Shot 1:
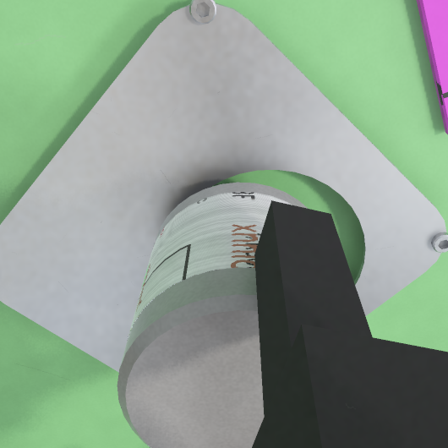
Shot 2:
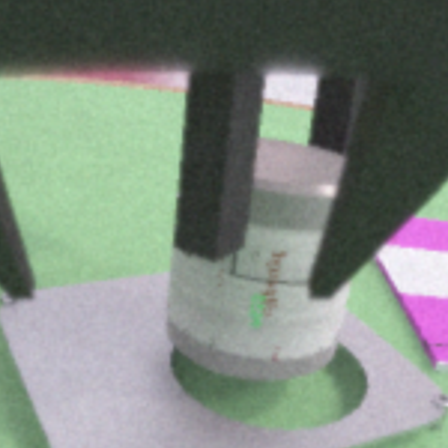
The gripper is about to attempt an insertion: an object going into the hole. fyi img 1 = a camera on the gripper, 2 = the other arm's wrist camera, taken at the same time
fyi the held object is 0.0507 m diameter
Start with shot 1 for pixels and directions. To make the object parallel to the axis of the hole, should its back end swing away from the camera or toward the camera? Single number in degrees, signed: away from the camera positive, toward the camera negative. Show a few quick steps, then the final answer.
If it were straight, the object would be seen about 34° from end-on
It's seen about 32° from end-on
Its back end leans 34 - 32 = 2° toward the camera, so its leading end points away from the camera
So: 2
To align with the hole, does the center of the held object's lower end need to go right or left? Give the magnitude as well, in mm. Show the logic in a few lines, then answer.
Leading end at [241, 259], hole at [268, 259]
Gap along the axis ≈ 5.4 mm
Pushed straight in, it lands at [240, 249]
Its miss has a component of 26.6 px left
Scale that way ≈ 3.31 px/mm
Offset = 26.6 / 3.31 = 8.0 mm
So: 8.0 mm right
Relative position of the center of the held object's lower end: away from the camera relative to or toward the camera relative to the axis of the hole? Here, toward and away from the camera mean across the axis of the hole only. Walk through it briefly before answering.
Shot 1: leading end at [241, 259], hole at [268, 259]
Shot 2: leading end at [249, 337], hole at [270, 366]
Let g be the gap along the axis, d the offset away from shot 1's camera, and s the offset to the right in shot 1
s ≈ -8.0 mm
In shot 1 it looks -0.5 mm out along the axis: 0.55 g + 0.83 d + 0.04 s = -0.5
In shot 2 it looks 7.2 mm out along the axis: 0.84 g - 0.53 d - 0.08 s = 7.2
Solving: g = 5.4 mm, d = -3.8 mm
So: Toward
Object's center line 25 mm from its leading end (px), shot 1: [241, 312]
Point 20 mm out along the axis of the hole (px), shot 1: [271, 299]
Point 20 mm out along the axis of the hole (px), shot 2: [280, 306]
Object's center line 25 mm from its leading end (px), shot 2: [262, 260]
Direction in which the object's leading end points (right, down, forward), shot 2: [-0.08, 0.85, 0.51]
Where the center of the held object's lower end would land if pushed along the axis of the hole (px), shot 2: [247, 353]
